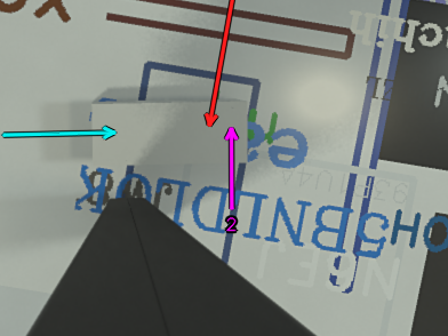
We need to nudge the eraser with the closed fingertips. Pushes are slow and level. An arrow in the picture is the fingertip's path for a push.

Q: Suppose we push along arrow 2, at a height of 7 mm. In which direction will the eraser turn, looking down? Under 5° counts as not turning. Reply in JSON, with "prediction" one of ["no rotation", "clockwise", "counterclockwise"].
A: {"prediction": "counterclockwise"}
